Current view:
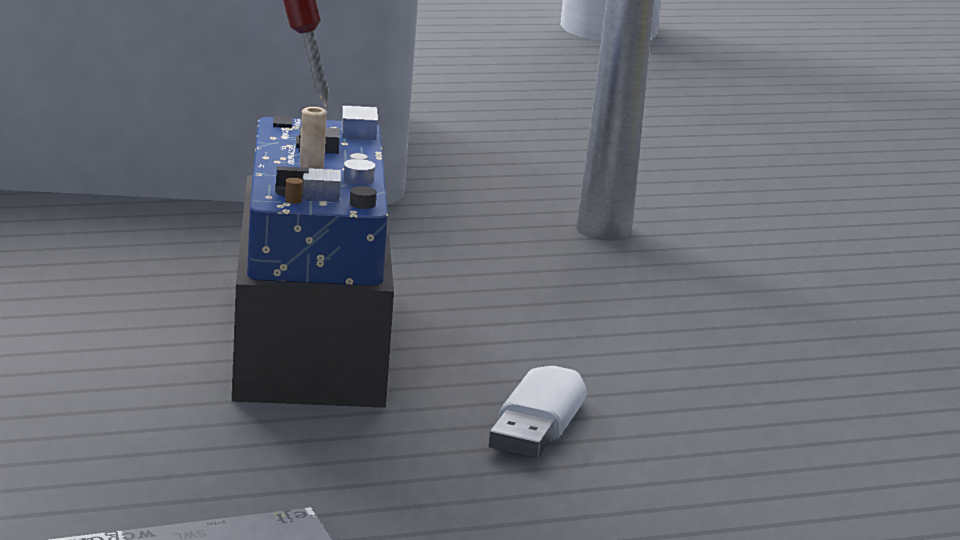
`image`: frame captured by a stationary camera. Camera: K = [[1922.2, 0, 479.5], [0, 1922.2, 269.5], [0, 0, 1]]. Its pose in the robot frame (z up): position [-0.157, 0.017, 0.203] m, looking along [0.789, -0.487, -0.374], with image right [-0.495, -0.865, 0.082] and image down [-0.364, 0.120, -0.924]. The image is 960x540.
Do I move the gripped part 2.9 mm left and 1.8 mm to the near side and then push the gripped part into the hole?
Not yet. Swing the gripped part's rear end 17° right and 10° to the near side, pivoting on its tip. Then make that move, and push it straight in.
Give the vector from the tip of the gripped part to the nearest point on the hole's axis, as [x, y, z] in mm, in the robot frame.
[-0.3, 3.4, 0.0]
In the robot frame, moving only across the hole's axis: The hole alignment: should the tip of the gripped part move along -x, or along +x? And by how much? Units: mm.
0.3 mm -x
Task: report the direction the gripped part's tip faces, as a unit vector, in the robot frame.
[-0.28, -0.19, -0.94]
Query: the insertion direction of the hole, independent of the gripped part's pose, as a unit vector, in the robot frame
[0.00, 0.00, -1.00]
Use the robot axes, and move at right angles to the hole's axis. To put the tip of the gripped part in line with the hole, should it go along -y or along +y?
+y
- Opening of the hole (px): (314, 110)
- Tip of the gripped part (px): (326, 107)
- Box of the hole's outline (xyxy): [307, 107, 322, 112]
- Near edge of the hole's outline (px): (314, 112)
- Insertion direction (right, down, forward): [-0.08, 0.92, 0.37]
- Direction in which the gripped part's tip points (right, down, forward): [0.23, 0.95, 0.22]
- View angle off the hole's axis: 72°
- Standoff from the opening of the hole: 0.2 mm
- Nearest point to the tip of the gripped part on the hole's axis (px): (314, 109)
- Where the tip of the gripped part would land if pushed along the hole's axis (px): (326, 108)
